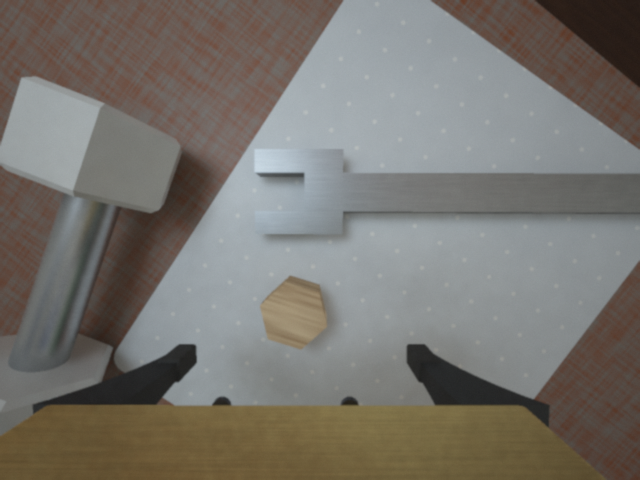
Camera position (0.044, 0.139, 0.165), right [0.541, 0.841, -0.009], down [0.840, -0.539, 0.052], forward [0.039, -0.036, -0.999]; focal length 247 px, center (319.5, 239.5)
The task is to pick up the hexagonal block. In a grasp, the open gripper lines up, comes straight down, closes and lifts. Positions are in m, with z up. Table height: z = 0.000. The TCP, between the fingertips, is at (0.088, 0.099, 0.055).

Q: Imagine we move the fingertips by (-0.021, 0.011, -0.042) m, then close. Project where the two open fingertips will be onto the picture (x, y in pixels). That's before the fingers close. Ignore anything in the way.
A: (226, 282) and (380, 282)

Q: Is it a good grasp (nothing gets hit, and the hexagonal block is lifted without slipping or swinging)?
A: No.

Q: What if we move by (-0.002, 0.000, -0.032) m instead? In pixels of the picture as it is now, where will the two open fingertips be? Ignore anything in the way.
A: (222, 323) and (385, 323)

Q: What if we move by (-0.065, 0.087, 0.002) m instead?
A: (276, 125) and (502, 123)

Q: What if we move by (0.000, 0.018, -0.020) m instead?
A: (242, 317) and (421, 317)
